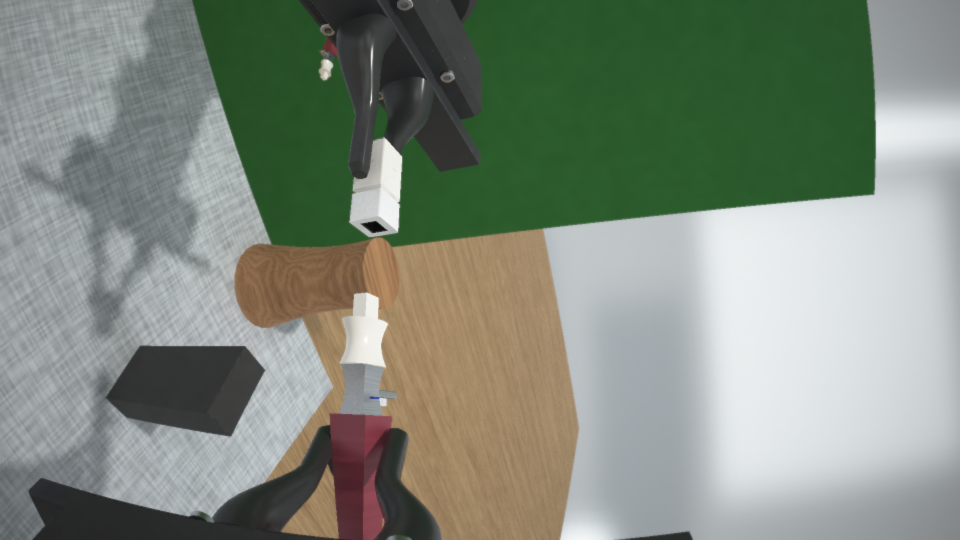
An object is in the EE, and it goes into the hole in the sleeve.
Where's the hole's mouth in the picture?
[374, 227]
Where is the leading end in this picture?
[366, 295]
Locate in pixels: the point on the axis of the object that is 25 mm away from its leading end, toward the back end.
[362, 393]
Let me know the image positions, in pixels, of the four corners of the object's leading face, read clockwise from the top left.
[354, 293], [366, 292], [378, 297], [366, 298]
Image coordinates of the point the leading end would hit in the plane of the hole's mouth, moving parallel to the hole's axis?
[370, 238]
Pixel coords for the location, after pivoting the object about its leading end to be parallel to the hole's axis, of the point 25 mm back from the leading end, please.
[362, 393]
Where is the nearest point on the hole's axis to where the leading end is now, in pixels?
[370, 287]
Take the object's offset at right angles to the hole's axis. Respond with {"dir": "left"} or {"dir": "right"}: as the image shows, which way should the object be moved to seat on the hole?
{"dir": "right"}
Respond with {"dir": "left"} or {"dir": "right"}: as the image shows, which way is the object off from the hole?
{"dir": "left"}
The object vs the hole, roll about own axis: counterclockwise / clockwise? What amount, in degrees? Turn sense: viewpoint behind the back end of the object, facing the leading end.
3° counterclockwise
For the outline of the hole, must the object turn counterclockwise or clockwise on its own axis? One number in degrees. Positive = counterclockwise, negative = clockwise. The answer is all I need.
-3
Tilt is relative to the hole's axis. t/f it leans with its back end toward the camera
false
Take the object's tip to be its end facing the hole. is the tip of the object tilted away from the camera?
no
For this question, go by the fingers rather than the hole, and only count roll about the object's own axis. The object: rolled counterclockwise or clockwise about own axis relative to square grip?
Counterclockwise
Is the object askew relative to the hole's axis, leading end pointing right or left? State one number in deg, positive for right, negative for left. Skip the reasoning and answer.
0
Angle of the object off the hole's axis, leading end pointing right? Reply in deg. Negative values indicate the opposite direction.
0
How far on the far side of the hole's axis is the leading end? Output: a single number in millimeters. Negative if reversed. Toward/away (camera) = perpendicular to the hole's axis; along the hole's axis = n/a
7.4
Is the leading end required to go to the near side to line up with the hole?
Yes
